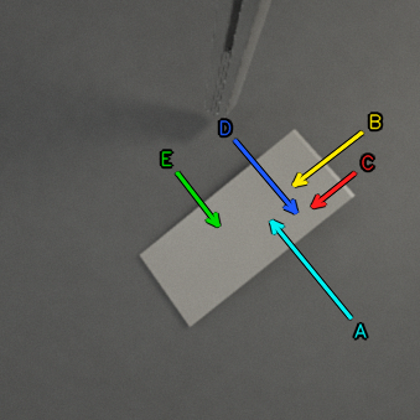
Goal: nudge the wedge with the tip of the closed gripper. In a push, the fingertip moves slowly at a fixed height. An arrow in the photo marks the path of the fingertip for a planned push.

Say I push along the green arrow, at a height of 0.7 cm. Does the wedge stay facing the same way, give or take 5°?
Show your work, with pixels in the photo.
The push goes from [177, 173] to [217, 225].
In the photo, it goes mostly down.
The center of mass is at [262, 212].
The push's line passes left of the center of mass.
Pushing down, left of the center of mass, turns it counterclockwise.
Answer: No
